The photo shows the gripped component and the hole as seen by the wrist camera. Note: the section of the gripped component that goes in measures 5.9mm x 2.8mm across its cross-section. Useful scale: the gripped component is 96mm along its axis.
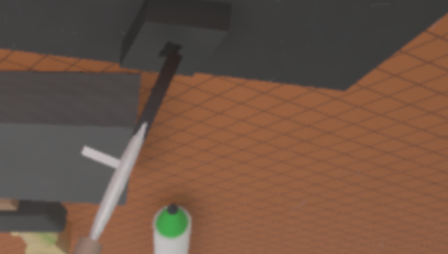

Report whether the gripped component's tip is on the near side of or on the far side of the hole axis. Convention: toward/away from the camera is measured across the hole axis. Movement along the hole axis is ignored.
Near side
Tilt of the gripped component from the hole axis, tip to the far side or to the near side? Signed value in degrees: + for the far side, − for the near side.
-3
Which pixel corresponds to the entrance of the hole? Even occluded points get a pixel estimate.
[170, 50]
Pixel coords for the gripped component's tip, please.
[174, 57]
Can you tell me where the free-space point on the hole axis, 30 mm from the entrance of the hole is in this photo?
[156, 192]
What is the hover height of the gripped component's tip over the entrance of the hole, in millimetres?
3 mm
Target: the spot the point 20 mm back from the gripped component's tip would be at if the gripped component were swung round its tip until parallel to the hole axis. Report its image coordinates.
[164, 153]
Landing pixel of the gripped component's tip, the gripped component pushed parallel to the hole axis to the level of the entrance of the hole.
[175, 43]
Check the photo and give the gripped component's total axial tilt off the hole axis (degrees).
18 degrees
